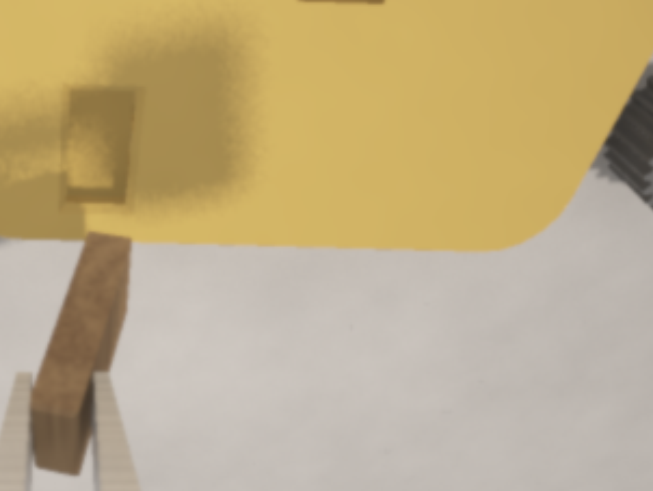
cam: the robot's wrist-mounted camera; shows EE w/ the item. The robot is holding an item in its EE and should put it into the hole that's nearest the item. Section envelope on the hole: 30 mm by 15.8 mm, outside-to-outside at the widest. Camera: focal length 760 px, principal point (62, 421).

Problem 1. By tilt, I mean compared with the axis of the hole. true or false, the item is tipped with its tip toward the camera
true

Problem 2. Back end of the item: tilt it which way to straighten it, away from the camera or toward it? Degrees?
Toward the camera, 9°

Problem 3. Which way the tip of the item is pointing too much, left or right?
It points too much to the right.

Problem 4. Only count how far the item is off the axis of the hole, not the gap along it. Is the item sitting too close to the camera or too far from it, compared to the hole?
Too far

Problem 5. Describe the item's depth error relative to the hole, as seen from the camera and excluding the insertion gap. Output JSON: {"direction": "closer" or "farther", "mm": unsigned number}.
{"direction": "farther", "mm": 16.8}

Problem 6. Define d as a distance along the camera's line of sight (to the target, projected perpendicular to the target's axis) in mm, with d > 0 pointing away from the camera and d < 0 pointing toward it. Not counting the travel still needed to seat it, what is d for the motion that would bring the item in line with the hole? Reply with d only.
-16.8
